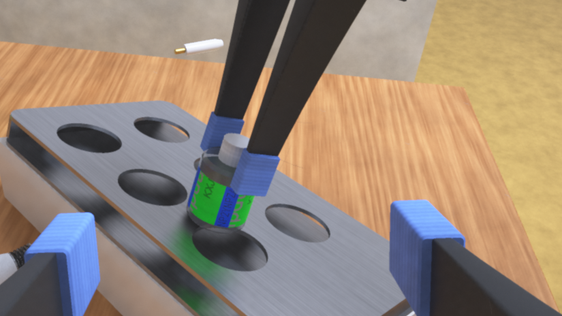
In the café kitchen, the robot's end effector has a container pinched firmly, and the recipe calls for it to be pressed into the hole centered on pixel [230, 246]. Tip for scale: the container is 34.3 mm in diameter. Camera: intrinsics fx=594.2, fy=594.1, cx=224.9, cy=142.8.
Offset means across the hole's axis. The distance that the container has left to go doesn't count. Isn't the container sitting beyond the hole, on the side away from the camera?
Yes
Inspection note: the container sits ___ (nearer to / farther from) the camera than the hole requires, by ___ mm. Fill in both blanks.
Farther from, 21 mm
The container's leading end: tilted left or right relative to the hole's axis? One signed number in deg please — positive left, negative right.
-0.6
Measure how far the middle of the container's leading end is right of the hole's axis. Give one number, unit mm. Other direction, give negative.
-13
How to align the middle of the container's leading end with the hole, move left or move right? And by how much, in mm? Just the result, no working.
13 mm right
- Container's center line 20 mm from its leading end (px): [224, 187]
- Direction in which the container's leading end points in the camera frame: [-0.27, 0.87, 0.40]
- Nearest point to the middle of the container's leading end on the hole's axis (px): [231, 243]
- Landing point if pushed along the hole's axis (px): [213, 220]
